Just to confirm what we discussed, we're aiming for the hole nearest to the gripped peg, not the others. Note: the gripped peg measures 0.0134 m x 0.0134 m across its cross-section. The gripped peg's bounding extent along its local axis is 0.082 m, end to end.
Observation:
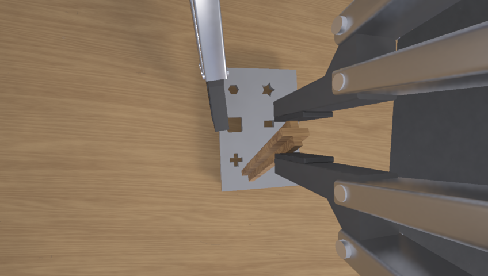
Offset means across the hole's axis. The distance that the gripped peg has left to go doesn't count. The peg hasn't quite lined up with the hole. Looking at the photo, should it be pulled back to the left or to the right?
It should be pulled back to the right.
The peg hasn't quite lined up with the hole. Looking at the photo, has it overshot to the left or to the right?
It has overshot to the left.
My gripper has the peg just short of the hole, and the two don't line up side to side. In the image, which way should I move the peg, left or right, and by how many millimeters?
Right, 2.2 mm
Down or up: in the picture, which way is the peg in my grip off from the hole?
down
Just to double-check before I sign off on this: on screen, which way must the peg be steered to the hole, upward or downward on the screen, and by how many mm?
Upward, 4.0 mm
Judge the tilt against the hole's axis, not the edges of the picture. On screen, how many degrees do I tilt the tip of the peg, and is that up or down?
20.5°, up
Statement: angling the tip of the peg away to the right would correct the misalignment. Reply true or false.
true
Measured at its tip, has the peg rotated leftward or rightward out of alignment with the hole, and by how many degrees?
Leftward, 2.3°
